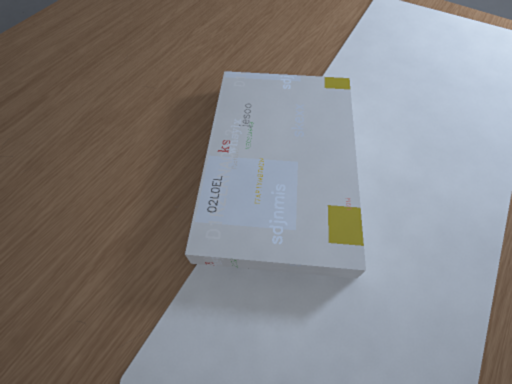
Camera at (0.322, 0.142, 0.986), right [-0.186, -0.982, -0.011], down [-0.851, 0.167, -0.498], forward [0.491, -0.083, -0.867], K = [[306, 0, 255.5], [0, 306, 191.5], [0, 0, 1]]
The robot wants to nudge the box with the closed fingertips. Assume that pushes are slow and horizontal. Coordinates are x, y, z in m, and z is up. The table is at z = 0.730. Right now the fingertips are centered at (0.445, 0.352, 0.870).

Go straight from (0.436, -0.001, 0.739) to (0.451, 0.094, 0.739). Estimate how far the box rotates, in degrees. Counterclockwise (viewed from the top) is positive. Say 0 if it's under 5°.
-25
